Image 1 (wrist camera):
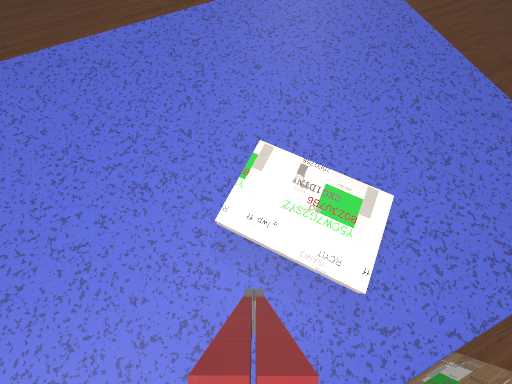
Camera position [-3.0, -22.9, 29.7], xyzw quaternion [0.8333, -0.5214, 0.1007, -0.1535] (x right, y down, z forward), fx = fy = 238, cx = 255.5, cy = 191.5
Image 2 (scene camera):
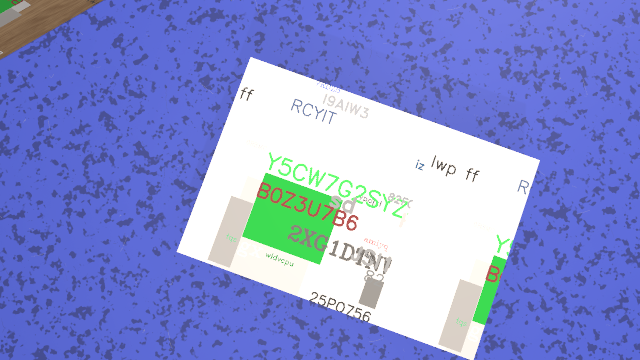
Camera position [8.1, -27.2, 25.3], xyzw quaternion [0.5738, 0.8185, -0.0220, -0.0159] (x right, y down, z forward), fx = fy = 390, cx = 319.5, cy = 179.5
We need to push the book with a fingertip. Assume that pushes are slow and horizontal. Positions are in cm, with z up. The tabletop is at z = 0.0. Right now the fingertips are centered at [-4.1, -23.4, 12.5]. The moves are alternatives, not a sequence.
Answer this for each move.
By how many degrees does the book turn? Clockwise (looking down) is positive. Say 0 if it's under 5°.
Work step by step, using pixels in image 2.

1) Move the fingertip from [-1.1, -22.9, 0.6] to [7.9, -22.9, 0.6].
Center of mass: [357, 205]
Path: [431, 88] to [384, 219]
Looking along the push, its line passes 1.9 cm left of the center of mass.
Pushing on the left turns it clockwise.
Answer: 21

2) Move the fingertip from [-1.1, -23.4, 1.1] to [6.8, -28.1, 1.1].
Center of mass: [357, 205]
Path: [426, 84] to [312, 176]
Looking along the push, its line passes 3.2 cm right of the center of mass.
Pushing on the right turns it counterclockwise.
Answer: -29

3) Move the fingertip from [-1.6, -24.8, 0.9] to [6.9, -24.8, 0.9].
Center of mass: [357, 205]
Path: [407, 70] to [362, 195]
Looking along the push, its line passes 0.1 cm left of the center of mass.
That leaves almost no lever to turn it.
Answer: 0
